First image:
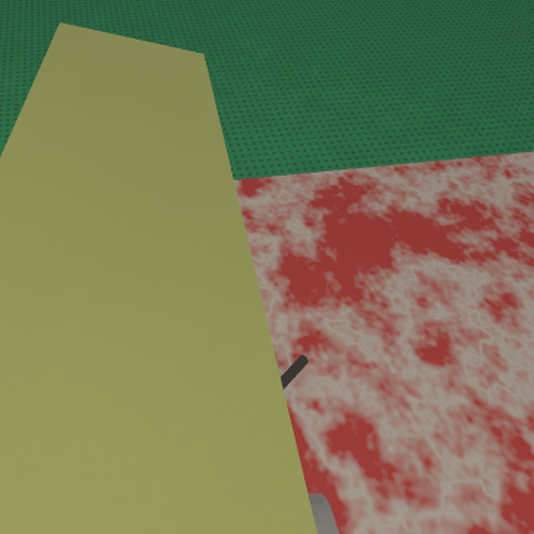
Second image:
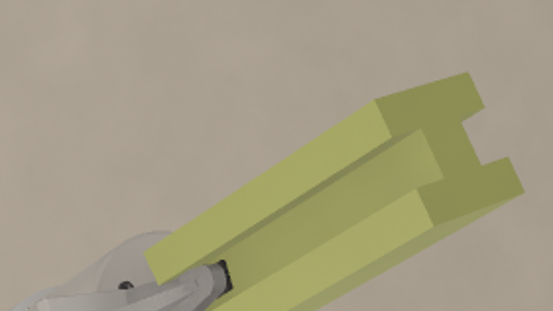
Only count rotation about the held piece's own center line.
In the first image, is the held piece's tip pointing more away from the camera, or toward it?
Away
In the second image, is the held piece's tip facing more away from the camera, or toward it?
Toward
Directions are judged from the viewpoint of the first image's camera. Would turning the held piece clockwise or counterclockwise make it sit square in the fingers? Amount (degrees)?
11 degrees counterclockwise
